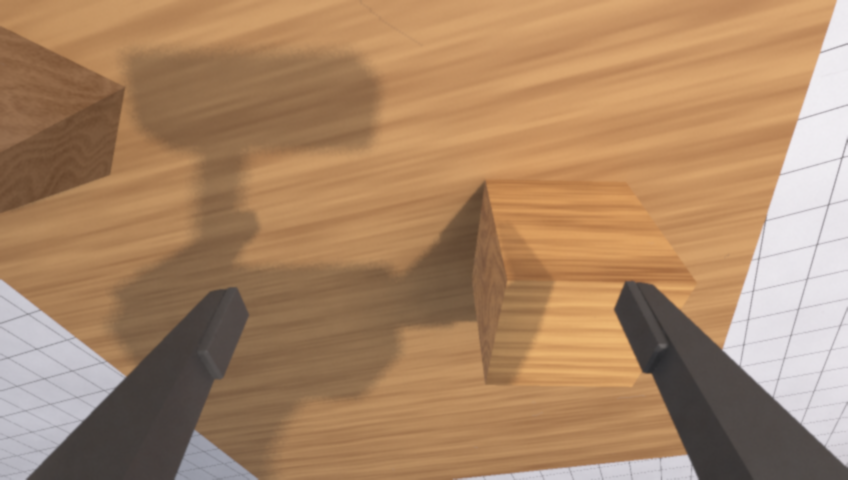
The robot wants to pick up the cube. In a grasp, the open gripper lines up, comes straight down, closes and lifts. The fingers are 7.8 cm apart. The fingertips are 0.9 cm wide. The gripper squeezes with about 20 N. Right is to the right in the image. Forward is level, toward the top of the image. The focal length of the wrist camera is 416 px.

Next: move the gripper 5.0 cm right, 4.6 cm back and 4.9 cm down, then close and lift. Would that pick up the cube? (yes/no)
yes
